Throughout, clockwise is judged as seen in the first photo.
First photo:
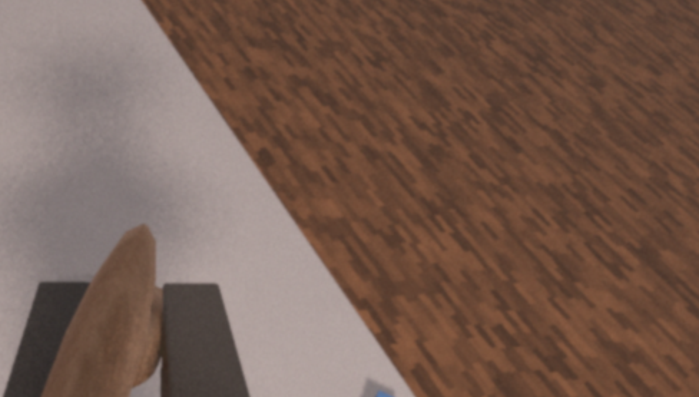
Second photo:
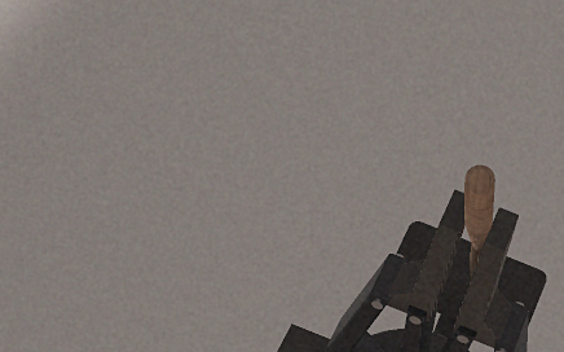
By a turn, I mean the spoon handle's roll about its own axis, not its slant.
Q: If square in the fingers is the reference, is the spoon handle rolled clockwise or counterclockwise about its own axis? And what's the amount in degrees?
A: 18° clockwise
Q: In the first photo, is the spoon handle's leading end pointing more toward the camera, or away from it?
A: away
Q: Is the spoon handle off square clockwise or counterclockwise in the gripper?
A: clockwise
